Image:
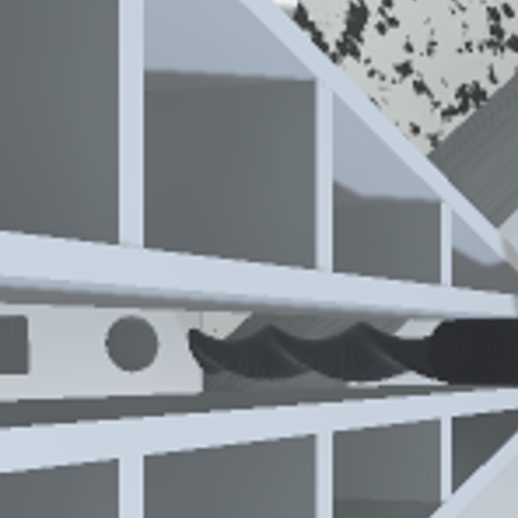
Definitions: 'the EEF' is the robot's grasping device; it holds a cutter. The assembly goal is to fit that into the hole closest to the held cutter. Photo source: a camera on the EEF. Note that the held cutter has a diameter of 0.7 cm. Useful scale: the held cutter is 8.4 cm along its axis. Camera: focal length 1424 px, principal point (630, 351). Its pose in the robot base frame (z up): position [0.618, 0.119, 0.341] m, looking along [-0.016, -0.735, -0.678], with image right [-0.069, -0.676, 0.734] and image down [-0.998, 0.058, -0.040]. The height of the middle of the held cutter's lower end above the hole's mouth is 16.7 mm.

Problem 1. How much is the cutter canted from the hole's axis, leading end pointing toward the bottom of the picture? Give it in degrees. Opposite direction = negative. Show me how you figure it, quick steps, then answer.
Leading end at (203, 351)
50 mm back along its center line: (472, 351)
If it were straight, that would be at (458, 332)
The difference has a component of 20.3 px toward the bottom of the picture
At about 9.59 px/mm, that's 20.3 / 9.59 = 2.1 mm
Its rear end leans asin(2.1 / 50) = 2° that way, so its leading end points toward the top of the picture
Answer: -2

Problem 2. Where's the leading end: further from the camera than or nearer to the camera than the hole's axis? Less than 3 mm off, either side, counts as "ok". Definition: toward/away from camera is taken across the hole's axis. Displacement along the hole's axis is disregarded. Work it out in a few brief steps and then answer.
Leading end at (203, 351), hole at (132, 343)
Gap along the axis ≈ 16.7 mm
Pushed straight in, it lands at (137, 356)
Its miss has a component of 4.3 px further from the camera
Scale that way ≈ 6.89 px/mm
Offset = 4.3 / 6.89 = 0.6 mm
Answer: ok

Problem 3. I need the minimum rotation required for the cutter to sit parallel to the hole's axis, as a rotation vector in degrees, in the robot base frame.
[-2, 2, 0]

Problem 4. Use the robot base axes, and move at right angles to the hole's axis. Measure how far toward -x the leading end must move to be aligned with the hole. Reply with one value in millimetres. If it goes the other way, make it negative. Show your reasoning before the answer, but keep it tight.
Move toward the bottom of the picture ≈ -1.8 mm, along [-1.00, -0.02, 0.00]
Move further from the camera ≈ -0.6 mm, along [0.02, -1.00, 0.00]
x: -1.8 × -1.0 + -0.6 × 0.02 = 1.8 mm
Answer: -1.8

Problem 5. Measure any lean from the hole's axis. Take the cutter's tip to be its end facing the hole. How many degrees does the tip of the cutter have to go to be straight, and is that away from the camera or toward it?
2°, away from the camera

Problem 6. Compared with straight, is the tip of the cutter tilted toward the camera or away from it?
The tip is tilted 2° toward the camera.

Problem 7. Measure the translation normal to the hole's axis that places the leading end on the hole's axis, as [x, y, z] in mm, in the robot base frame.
[1.8, 0.7, 0.0]

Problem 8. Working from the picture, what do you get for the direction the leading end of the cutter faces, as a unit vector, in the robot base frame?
[0.04, 0.04, -1.00]

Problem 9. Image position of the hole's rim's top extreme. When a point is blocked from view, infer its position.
(129, 315)

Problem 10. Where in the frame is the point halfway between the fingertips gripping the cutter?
(484, 351)

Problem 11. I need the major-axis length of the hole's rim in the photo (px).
57 px

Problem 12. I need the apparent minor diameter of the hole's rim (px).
52 px

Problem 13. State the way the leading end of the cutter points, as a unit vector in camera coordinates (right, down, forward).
[-0.76, 0.00, 0.65]

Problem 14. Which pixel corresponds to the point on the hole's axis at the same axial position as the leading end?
(197, 338)
